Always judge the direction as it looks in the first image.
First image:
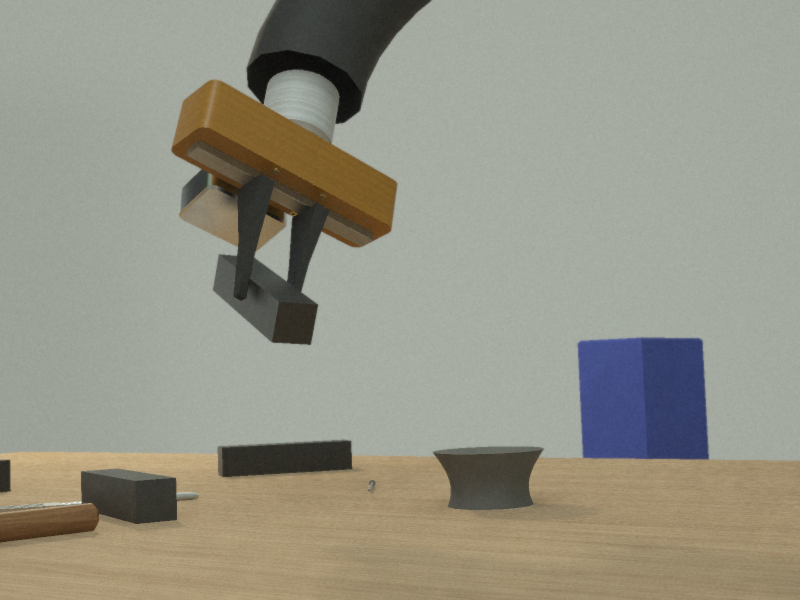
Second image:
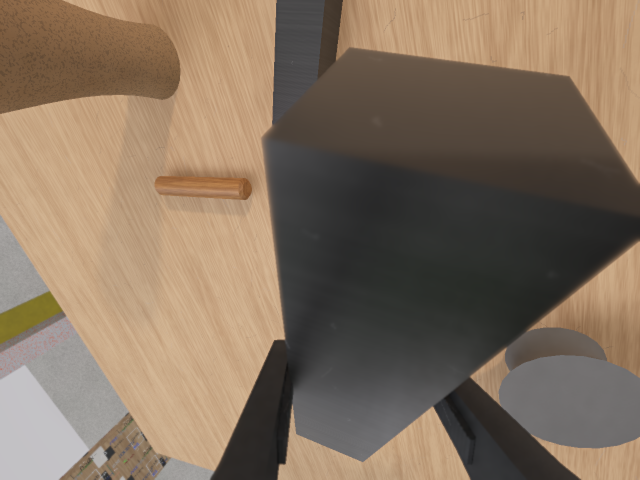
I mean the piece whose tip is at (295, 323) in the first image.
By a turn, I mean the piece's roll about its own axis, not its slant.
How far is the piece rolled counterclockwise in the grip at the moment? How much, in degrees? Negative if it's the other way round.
+19.5
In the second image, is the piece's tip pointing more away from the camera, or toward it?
away
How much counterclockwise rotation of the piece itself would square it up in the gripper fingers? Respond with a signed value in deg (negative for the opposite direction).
-19.5
